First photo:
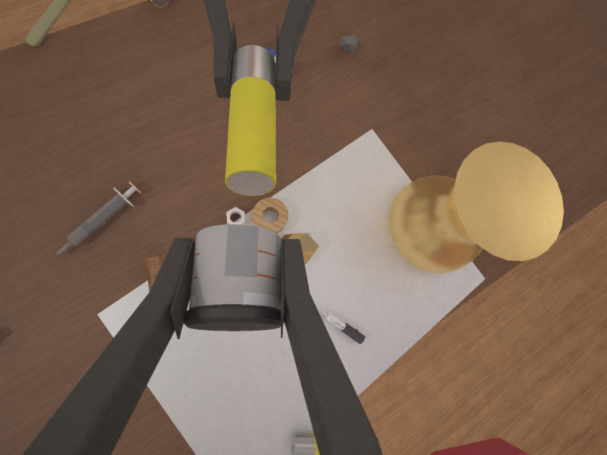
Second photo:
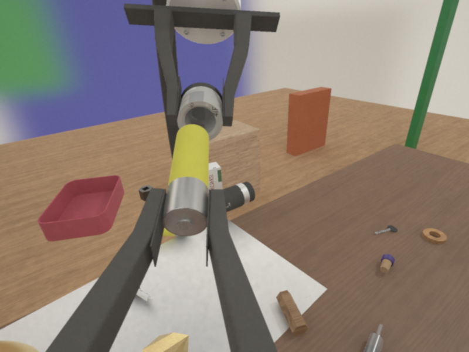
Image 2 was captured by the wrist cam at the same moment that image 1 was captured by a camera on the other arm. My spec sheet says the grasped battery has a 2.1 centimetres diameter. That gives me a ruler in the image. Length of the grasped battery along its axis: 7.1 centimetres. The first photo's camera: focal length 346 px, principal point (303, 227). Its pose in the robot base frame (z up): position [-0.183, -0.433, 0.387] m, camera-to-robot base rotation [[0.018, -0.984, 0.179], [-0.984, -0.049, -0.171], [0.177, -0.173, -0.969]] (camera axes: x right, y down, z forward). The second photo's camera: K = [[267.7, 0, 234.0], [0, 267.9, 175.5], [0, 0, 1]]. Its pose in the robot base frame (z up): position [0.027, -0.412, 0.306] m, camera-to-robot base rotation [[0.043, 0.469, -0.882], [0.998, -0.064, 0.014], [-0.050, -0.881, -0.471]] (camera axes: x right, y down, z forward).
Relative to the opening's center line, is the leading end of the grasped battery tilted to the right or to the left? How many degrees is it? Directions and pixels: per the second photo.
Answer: 1° left
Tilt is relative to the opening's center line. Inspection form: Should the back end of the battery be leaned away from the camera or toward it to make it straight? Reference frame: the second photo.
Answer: The back end should be leaned 3° toward the camera.
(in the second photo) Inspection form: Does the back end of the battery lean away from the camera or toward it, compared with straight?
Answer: The back end leans 3° away from the camera.
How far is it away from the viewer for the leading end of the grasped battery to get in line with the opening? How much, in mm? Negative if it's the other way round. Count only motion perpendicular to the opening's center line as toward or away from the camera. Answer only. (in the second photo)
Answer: 0.9
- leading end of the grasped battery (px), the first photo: (250, 184)
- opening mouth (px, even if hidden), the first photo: (239, 239)
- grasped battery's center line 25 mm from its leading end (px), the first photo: (252, 135)
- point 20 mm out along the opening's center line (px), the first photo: (241, 194)
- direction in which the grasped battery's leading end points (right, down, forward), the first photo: [0.04, 0.91, -0.40]
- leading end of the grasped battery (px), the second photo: (192, 137)
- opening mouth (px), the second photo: (200, 122)
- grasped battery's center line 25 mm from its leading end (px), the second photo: (190, 161)
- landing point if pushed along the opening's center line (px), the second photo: (195, 120)
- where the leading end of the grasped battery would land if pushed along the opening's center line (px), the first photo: (248, 238)
